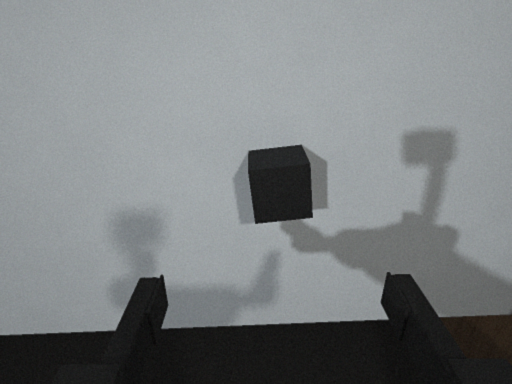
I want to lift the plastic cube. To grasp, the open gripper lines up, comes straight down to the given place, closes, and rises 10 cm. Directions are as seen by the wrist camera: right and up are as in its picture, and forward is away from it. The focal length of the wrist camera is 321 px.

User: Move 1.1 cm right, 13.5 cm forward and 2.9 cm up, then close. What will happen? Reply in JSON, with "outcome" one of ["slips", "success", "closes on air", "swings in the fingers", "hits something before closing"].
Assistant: {"outcome": "success"}

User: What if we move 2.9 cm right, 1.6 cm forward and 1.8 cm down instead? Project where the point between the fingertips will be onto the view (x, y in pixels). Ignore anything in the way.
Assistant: (328, 313)

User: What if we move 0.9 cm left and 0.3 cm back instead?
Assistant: (255, 290)

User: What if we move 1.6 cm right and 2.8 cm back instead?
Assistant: (320, 310)

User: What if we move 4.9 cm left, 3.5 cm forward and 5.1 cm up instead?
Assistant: (187, 183)

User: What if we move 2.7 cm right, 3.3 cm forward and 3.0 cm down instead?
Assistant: (318, 324)

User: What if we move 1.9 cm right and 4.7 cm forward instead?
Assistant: (300, 265)

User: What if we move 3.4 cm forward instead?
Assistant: (271, 271)

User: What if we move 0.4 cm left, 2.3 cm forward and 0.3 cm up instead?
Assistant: (264, 270)
